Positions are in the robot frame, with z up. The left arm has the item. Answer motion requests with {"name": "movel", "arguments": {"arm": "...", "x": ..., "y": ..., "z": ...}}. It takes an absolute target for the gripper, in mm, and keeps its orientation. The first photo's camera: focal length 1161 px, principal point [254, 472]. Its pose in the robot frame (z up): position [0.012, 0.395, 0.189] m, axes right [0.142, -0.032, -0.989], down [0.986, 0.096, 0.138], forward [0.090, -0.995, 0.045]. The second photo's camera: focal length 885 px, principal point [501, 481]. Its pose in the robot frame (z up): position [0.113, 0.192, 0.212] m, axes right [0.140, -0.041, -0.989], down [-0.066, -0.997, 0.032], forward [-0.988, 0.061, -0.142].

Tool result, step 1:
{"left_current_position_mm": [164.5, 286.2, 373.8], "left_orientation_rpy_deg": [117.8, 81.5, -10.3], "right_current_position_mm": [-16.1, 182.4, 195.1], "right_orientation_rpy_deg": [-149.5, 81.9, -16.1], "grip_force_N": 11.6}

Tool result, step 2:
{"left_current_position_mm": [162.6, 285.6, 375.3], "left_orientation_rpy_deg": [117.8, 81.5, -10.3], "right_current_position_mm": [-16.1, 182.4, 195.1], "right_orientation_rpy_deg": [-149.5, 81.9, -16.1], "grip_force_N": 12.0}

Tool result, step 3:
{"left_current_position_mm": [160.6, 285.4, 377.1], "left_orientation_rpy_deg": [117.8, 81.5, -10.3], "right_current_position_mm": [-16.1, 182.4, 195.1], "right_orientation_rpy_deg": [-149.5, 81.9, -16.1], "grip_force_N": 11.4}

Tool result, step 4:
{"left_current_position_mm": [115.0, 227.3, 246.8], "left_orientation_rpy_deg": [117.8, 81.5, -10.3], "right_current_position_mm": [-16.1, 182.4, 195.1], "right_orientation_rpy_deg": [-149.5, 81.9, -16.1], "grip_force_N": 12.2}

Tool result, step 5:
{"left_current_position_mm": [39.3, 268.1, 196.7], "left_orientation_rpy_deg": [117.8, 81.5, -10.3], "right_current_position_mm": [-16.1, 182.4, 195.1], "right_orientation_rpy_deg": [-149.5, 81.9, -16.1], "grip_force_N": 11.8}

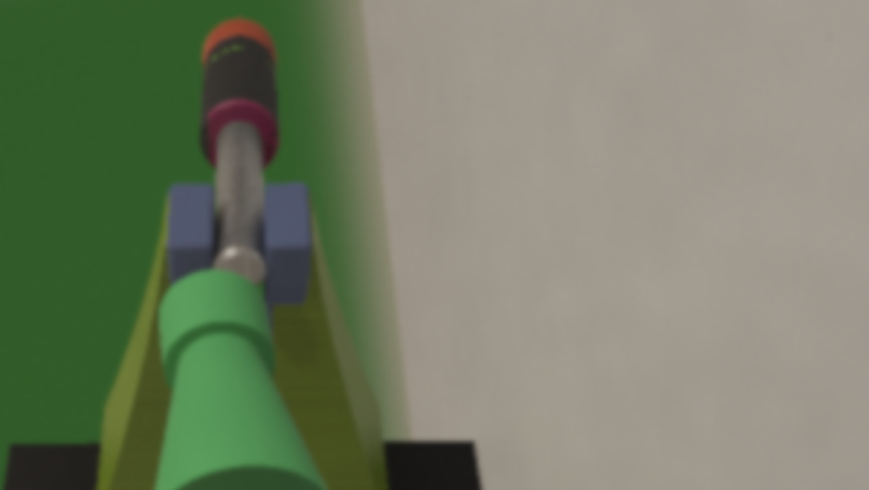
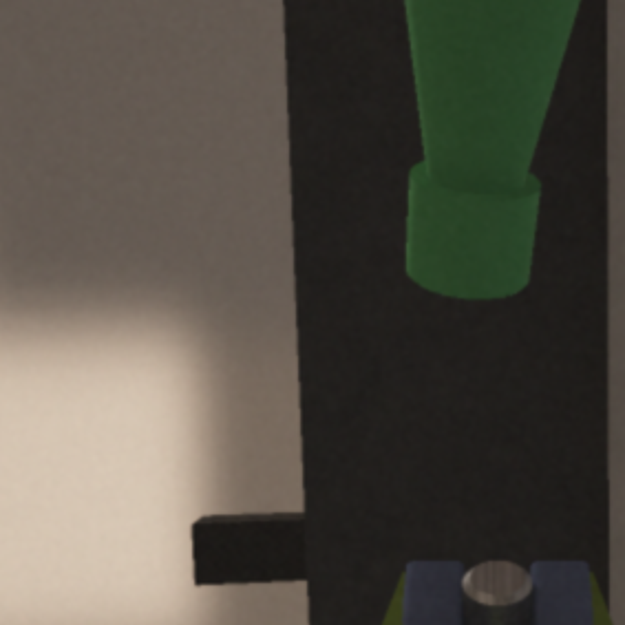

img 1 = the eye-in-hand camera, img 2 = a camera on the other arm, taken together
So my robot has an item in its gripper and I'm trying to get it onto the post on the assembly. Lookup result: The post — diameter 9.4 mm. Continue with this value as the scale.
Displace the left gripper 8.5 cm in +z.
{"name": "movel", "arguments": {"arm": "left", "x": 39.3, "y": 268.1, "z": 281.7}}
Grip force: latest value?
11.8 N
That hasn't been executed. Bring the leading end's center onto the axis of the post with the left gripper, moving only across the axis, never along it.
{"name": "movel", "arguments": {"arm": "left", "x": 52.1, "y": 259.3, "z": 195.0}}
